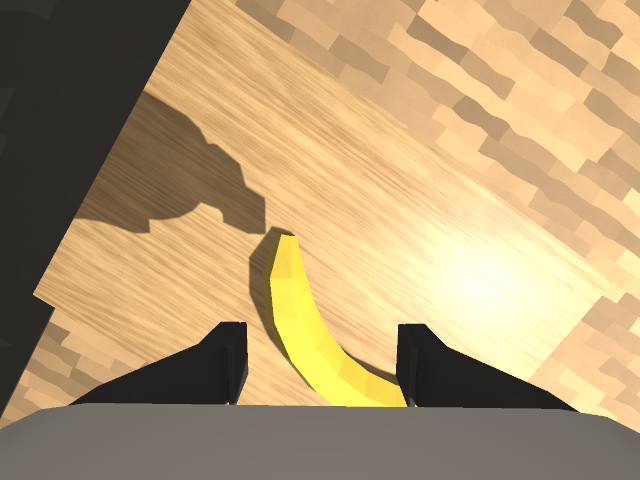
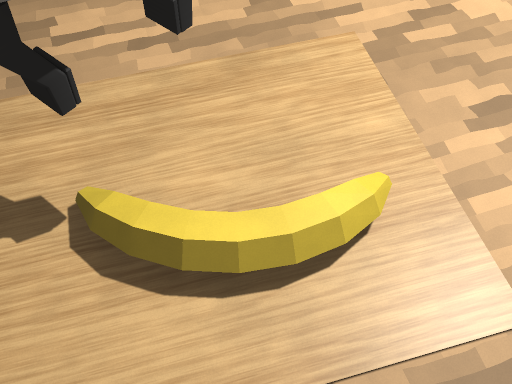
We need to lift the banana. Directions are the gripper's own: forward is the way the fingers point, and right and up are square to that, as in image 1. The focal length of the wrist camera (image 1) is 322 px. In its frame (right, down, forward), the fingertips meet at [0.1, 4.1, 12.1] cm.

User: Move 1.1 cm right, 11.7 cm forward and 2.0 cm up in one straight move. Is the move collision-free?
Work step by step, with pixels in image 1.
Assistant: Path of the gripper's tip: [322, 348] to [338, 242]
Height above the table: 10.7 cm to -1.0 cm
After 8.5 cm, a finger hits the banana at [285, 276].
Answer: No.
